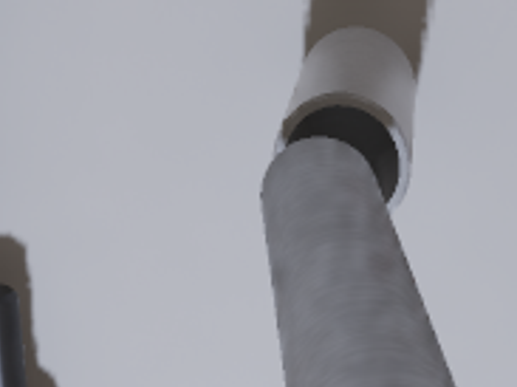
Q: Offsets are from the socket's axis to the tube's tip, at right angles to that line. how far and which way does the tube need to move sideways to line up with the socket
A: 1.5 mm right
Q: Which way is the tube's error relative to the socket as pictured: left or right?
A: Left
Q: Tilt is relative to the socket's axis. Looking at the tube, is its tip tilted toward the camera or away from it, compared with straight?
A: away
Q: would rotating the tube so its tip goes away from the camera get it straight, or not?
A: no
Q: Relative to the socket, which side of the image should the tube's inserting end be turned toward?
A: Right
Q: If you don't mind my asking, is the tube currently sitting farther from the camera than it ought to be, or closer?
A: farther
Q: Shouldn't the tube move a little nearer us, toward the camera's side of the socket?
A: Yes
